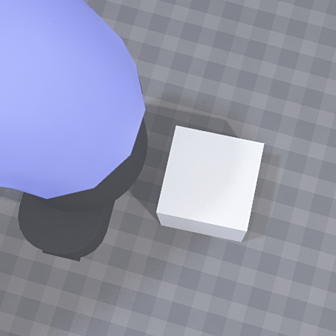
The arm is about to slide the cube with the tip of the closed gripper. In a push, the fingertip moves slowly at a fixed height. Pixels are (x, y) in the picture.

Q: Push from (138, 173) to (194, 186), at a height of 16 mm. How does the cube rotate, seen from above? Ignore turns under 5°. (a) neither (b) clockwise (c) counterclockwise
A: a
